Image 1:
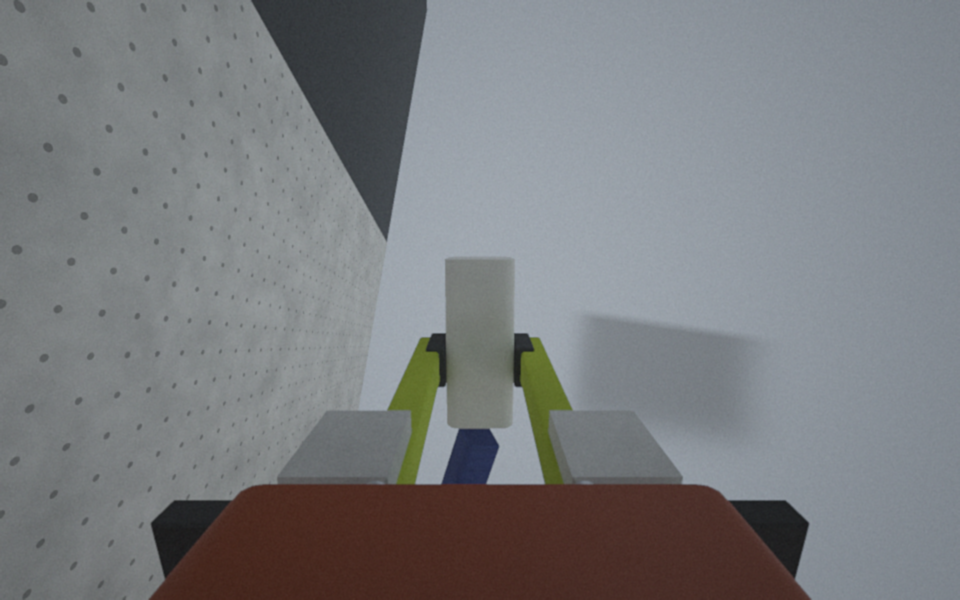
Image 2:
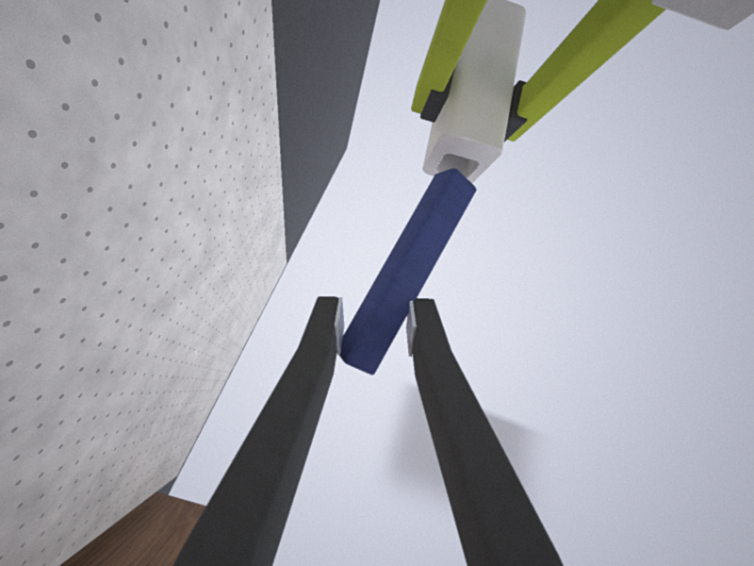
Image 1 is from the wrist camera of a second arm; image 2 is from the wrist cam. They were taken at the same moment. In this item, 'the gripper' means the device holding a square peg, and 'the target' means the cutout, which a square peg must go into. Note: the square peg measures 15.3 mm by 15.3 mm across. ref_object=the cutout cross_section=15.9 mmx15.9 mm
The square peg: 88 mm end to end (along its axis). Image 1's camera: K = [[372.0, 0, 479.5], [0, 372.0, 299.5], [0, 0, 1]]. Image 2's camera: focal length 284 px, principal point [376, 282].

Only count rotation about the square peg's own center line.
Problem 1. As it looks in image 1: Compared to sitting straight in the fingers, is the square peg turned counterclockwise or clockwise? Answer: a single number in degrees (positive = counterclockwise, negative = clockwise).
27

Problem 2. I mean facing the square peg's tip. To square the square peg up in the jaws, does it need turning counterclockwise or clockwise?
clockwise

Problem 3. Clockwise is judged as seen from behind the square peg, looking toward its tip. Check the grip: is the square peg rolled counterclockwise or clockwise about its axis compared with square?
clockwise
